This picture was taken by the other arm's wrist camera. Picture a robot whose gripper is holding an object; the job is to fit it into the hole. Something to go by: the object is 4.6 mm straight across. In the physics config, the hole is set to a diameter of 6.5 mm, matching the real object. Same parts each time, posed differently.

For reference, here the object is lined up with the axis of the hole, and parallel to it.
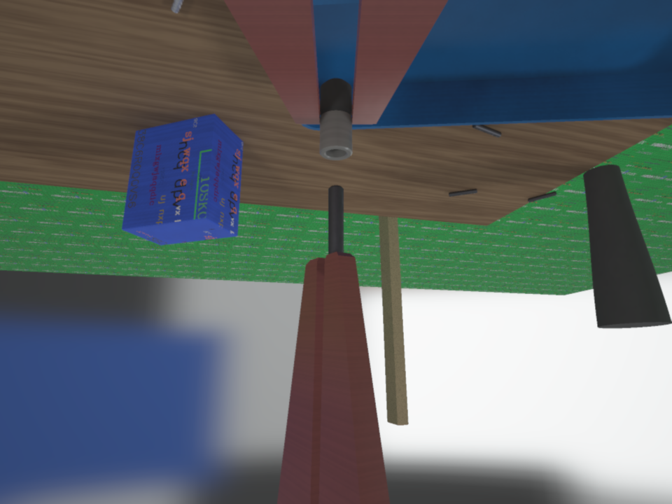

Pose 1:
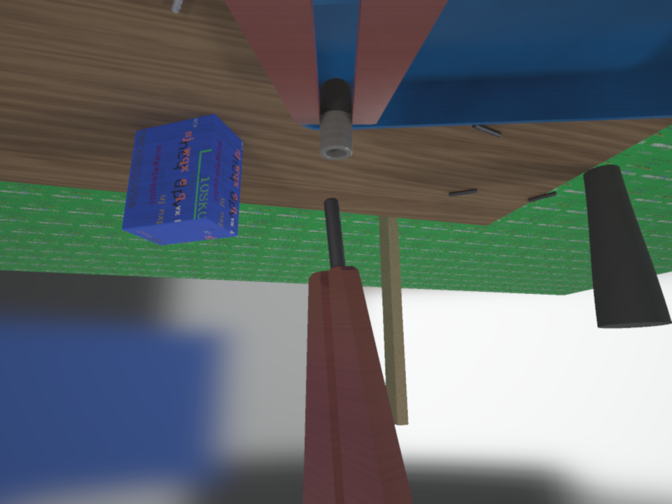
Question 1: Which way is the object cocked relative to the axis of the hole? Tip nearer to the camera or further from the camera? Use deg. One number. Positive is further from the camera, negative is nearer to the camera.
1

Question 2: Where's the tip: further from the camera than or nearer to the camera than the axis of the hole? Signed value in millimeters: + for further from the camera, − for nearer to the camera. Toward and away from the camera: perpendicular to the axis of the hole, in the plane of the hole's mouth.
1.6
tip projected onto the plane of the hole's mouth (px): (331, 156)

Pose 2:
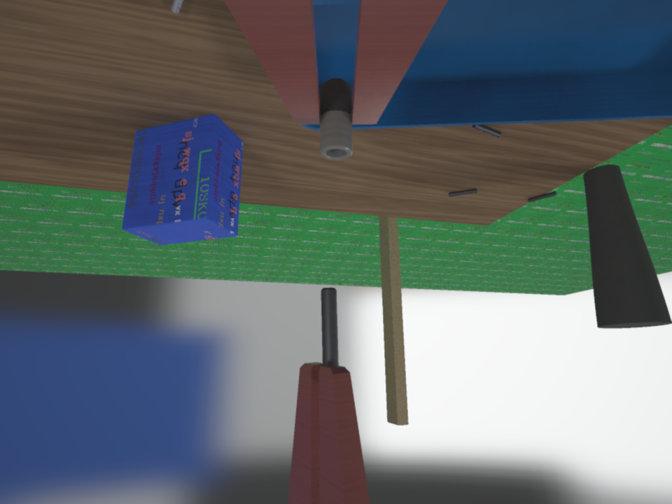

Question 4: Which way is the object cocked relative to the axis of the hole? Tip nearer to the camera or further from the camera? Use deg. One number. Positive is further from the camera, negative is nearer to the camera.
-2

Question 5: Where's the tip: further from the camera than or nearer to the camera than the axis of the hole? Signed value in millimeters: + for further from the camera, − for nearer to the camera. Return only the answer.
1.9
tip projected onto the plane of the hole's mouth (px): (329, 156)

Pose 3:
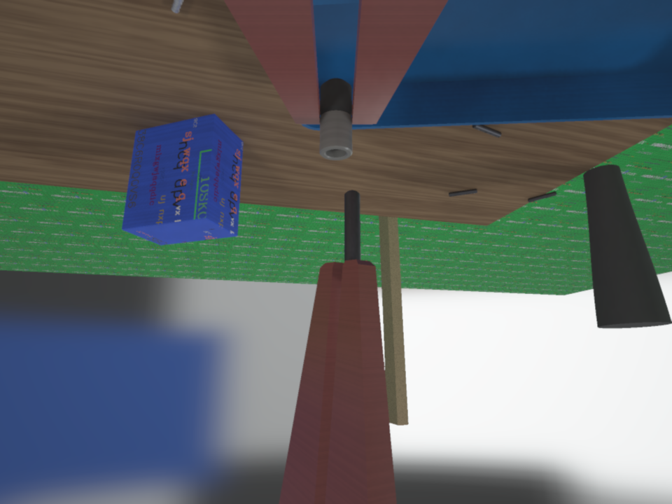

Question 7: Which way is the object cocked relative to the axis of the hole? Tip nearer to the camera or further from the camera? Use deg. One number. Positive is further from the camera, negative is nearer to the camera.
7

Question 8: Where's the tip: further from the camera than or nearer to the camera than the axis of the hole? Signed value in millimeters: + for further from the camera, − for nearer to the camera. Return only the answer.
-2.8
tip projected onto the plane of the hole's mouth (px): (351, 150)

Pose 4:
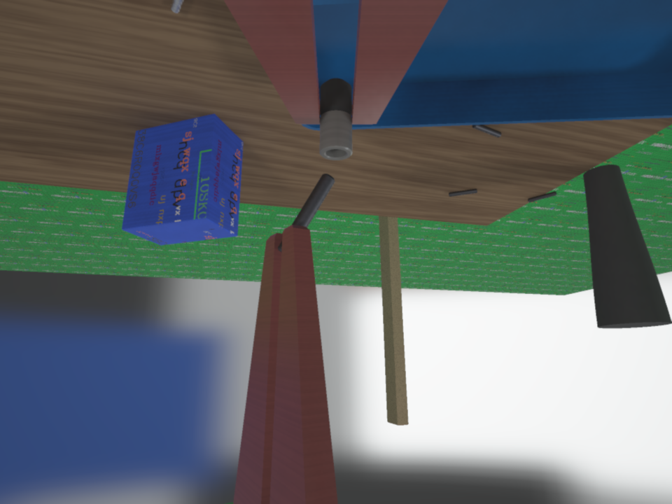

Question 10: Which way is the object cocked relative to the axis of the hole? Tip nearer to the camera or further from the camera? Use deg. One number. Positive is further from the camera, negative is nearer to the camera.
-4

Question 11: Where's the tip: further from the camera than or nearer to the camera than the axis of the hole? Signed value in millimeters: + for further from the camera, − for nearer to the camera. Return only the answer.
4.3
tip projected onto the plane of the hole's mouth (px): (329, 159)

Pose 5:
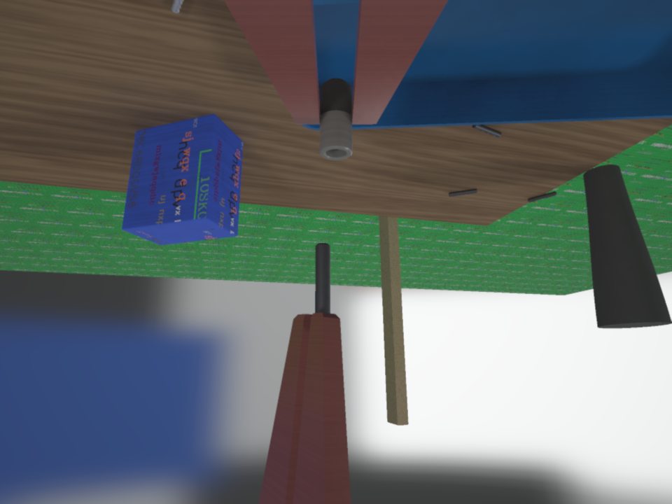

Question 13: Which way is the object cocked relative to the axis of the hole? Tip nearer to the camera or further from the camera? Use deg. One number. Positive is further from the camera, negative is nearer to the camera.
1

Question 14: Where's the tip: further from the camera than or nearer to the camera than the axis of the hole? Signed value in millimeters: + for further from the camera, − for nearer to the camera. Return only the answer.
6.6
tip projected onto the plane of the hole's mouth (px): (323, 162)

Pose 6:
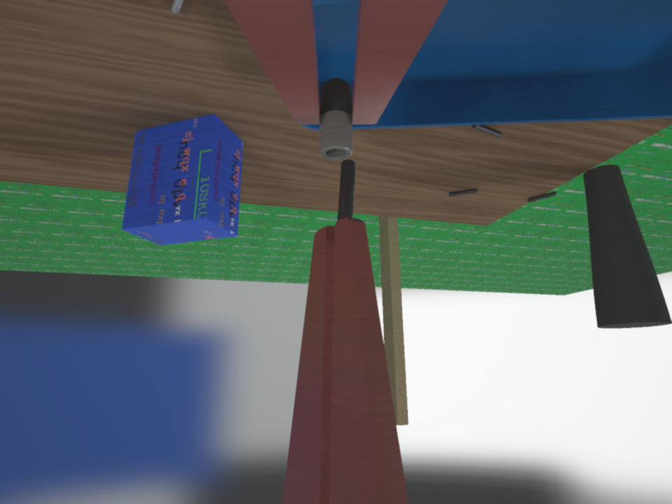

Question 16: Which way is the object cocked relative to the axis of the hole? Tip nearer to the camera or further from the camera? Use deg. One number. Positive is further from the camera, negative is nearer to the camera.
8

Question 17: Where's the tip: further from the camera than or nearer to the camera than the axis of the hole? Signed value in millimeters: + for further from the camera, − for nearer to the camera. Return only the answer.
2.3
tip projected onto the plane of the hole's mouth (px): (348, 157)
